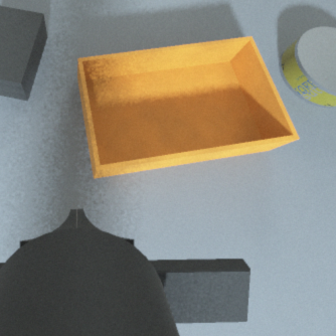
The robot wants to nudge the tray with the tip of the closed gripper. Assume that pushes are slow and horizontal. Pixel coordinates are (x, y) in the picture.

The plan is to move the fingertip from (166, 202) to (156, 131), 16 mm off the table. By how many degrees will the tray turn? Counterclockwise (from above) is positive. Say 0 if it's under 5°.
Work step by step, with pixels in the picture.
In the picture, it goes mostly up.
The center of mass is at (173, 107).
The push's line passes left of the center of mass.
Pushing up, left of the center of mass, turns it clockwise.
Answer: -10
